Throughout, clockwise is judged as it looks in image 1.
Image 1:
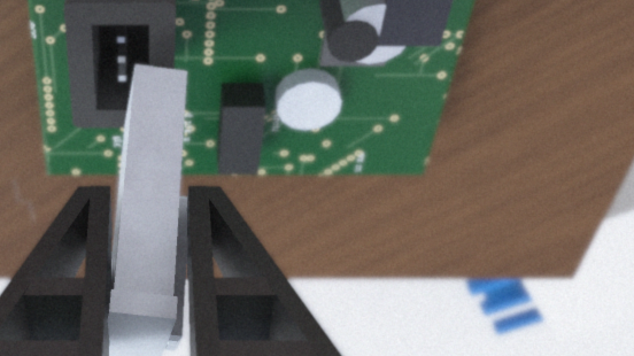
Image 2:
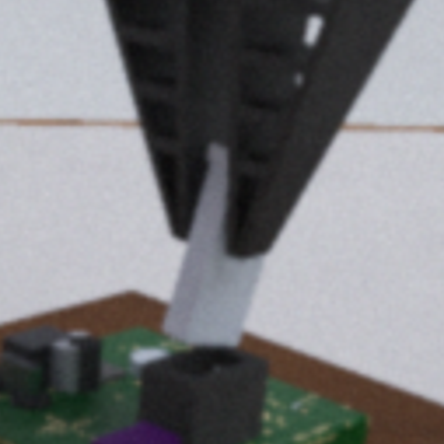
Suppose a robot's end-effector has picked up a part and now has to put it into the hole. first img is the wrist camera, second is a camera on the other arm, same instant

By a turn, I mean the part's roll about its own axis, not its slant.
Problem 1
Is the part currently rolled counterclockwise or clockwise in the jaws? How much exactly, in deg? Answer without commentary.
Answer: clockwise, 6.8°
